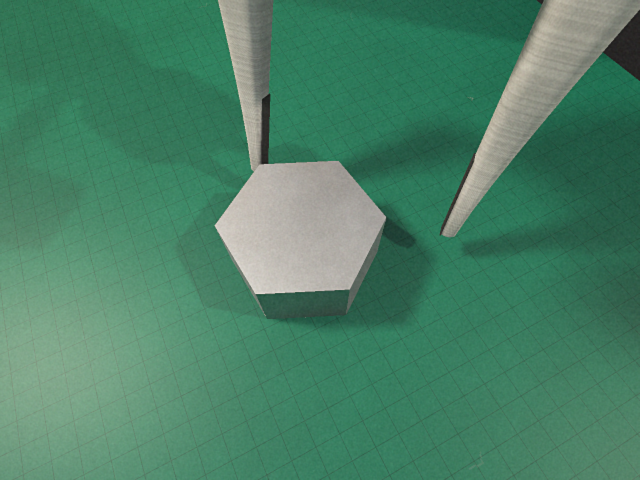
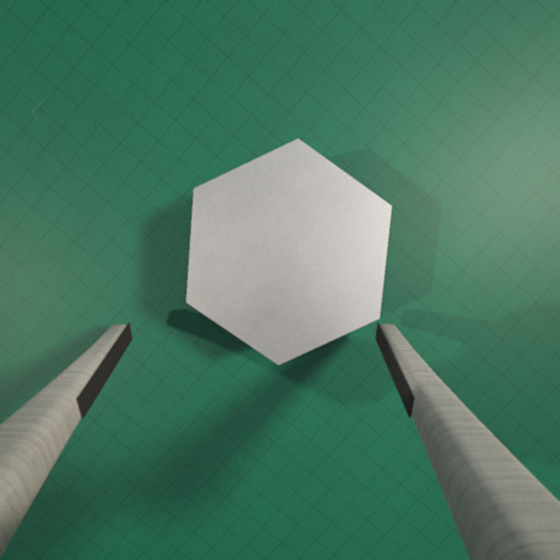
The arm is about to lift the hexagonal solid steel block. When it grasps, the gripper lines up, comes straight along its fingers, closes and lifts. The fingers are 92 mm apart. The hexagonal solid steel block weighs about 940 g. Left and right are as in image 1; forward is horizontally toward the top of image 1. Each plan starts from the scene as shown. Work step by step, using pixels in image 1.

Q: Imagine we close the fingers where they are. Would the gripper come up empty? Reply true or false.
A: Open fingertips: [265, 172] and [440, 230]
Their height above the table: 17 mm
Way in: clear.
The fingers overlap it by 19 mm from their tips.
They meet a corner or a slope.
That's too steep for friction to hold.
Answer: true

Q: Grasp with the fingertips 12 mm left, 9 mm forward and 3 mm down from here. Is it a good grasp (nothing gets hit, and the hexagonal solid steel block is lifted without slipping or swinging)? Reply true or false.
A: Open fingertips: [245, 162] and [412, 217]
Their height above the table: 13 mm
Way in: clear.
The fingers overlap it by 19 mm from their tips.
They meet a corner or a slope.
That's too steep for friction to hold.
Answer: false

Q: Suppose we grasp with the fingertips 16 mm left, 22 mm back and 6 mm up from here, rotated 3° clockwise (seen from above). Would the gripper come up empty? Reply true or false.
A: Open fingertips: [229, 198] and [413, 272]
Their height above the table: 23 mm
Way in: clear.
The fingers overlap it by 13 mm from their tips.
Width at the pads: 63 mm
Once gripped, the pads press on it head-on.
Weight: about 940 g
Center of mass: [302, 239]
The pads can hold that.
Answer: false

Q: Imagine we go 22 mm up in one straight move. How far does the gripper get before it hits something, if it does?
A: Path of the gripper's tip: [348, 200] to [351, 172]
Height above the table: 17 mm to 39 mm
Nothing is in the way.
Answer: All the way

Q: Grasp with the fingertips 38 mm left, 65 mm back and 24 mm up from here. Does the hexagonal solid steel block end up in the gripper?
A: Open fingertips: [147, 270] and [373, 364]
Their height above the table: 41 mm
Way in: clear.
Between the pads: nothing. They close 16 mm to the side of it.
Answer: No

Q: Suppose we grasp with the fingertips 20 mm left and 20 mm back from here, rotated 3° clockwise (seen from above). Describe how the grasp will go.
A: Open fingertips: [223, 202] and [400, 274]
Their height above the table: 17 mm
Way in: clear.
The fingers overlap it by 19 mm from their tips.
Width at the pads: 64 mm
Once gripped, the pads press on it head-on.
Weight: about 940 g
Center of mass: [302, 239]
The pads can hold that.
Answer: It's held firmly, and lifts cleanly.

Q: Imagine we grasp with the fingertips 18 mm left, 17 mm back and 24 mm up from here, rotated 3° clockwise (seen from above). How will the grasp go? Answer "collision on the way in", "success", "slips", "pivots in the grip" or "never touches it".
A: Open fingertips: [216, 166] and [414, 242]
Their height above the table: 41 mm
Way in: clear.
Between the pads: nothing. They close 6 mm short of it.
Answer: never touches it

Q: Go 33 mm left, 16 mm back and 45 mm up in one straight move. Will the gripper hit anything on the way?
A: Path of the gripper's tip: [348, 200] to [269, 169]
Height above the table: 17 mm to 62 mm
Nothing is in the way.
Answer: No.
